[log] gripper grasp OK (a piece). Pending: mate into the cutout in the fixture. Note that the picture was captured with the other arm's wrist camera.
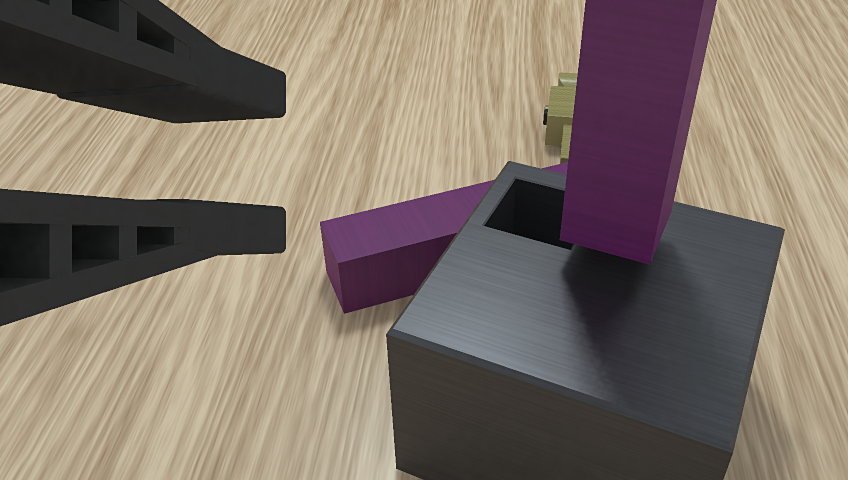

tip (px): (616, 225)
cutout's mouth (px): (541, 211)
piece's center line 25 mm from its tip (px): (630, 142)
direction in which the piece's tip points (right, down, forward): [0.02, 0.77, 0.64]
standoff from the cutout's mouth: 7.1 mm
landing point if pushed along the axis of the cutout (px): (613, 246)

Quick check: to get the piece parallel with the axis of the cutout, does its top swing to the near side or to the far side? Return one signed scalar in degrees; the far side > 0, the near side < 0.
0

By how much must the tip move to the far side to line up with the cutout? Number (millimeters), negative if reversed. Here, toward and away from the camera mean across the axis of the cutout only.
11.7

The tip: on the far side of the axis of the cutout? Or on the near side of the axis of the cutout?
near side

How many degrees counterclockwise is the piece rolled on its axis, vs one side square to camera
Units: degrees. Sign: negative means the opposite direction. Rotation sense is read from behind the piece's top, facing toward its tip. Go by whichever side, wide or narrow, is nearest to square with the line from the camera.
-10
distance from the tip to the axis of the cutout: 23.0 mm
